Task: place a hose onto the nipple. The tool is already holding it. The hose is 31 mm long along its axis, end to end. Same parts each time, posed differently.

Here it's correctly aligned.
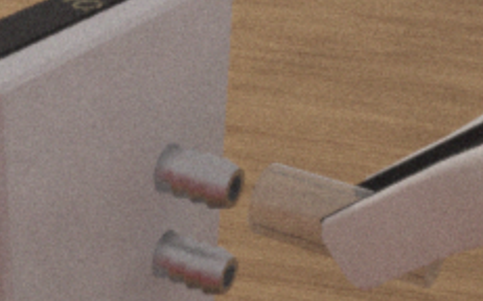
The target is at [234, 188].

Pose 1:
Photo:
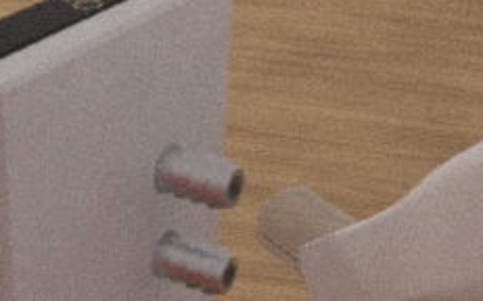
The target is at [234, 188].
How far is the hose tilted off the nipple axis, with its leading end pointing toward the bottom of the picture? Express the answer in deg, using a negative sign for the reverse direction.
-14

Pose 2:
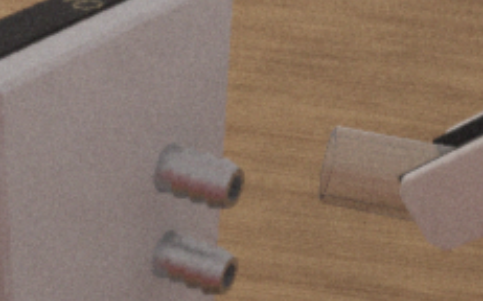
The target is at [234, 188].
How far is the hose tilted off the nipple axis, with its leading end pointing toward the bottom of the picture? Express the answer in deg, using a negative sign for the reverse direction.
5

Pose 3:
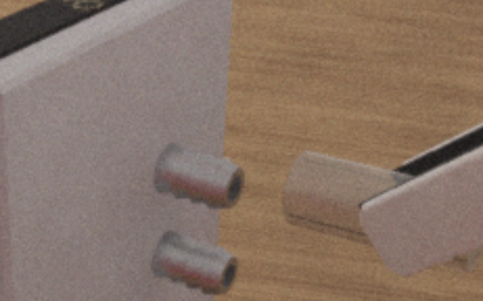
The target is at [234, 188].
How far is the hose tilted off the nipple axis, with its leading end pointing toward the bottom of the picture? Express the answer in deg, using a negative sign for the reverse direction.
2

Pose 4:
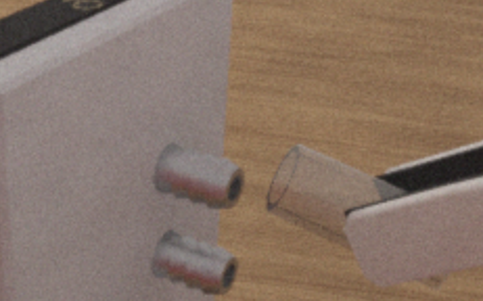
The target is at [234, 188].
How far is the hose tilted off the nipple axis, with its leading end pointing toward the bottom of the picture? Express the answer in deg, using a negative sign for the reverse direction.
-7

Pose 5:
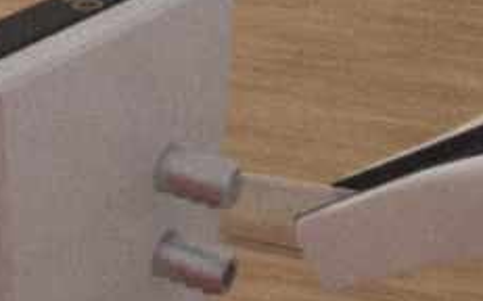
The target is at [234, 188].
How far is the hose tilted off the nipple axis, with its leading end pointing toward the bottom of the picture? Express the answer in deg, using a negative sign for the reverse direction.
7
